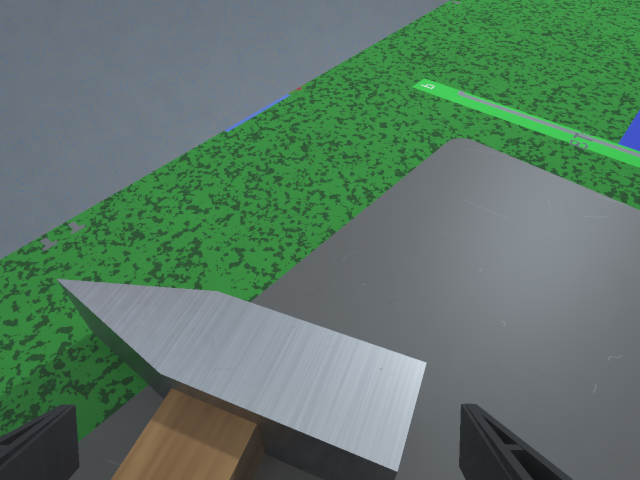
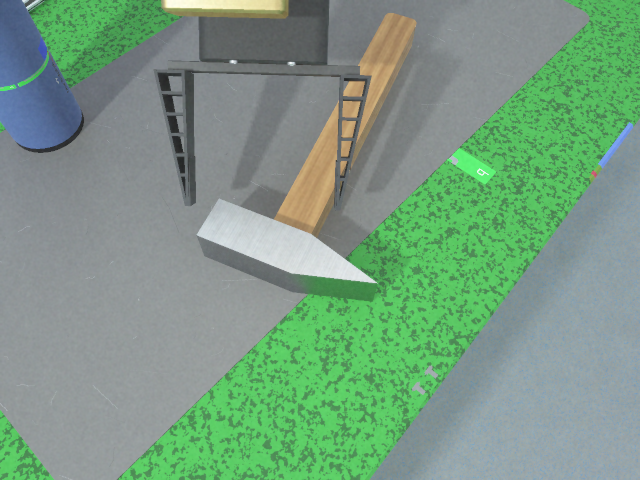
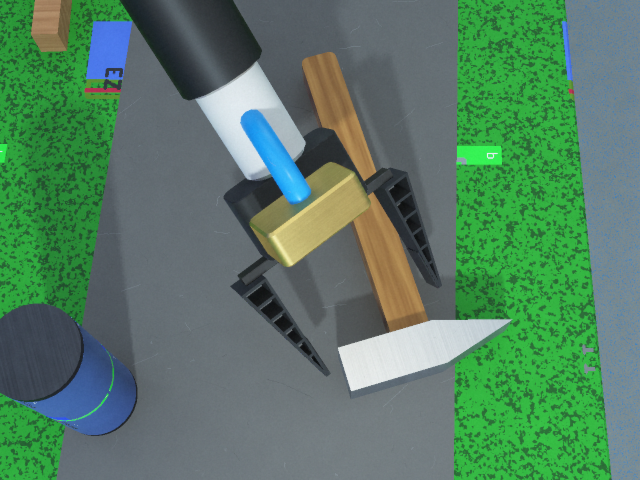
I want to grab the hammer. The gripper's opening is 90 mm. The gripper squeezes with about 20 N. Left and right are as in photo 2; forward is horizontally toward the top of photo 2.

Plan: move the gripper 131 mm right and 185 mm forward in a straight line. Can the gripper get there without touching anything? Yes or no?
Yes
